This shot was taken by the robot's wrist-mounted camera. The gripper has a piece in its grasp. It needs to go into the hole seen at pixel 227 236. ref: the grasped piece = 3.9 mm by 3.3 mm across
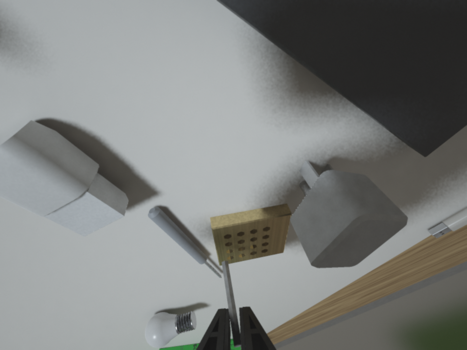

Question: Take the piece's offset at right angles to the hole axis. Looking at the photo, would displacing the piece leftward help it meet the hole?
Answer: No
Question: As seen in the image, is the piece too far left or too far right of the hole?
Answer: Too far left
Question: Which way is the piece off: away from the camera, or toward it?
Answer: away
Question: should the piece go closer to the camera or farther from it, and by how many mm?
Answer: closer to the camera, 7.4 mm
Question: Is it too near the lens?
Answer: No
